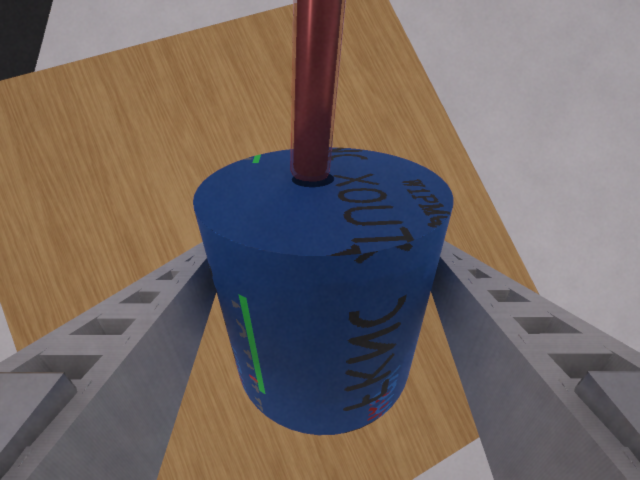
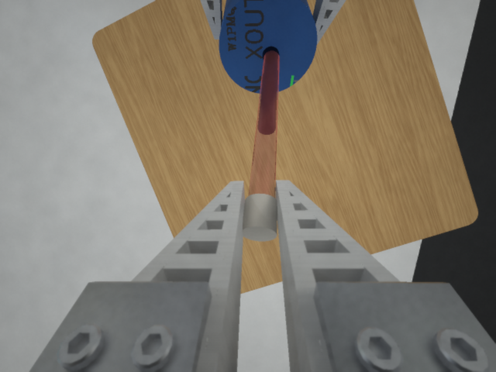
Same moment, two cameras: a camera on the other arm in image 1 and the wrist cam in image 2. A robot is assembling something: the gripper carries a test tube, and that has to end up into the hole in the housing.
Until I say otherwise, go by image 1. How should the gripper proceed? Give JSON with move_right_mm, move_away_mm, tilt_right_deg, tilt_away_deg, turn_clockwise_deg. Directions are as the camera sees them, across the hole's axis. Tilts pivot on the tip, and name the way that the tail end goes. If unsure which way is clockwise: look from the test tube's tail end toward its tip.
{"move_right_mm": 0.7, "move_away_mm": -1.3, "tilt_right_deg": -5, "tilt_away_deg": 0, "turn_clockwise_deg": 0}

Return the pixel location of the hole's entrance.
[313, 178]

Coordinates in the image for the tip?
[309, 174]

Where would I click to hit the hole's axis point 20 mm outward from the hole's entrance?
[310, 69]

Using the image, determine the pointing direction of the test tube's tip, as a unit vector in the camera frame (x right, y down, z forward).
[-0.07, 0.83, 0.55]

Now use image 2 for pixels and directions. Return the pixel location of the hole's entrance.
[270, 55]

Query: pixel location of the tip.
[271, 58]

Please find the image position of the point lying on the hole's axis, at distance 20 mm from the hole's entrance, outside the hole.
[272, 76]

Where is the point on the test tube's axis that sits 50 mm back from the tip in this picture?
[267, 119]

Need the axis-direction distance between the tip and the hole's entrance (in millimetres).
0.5 mm

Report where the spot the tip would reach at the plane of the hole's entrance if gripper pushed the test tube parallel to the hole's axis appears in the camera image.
[271, 57]

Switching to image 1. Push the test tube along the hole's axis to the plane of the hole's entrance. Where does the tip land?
[309, 176]
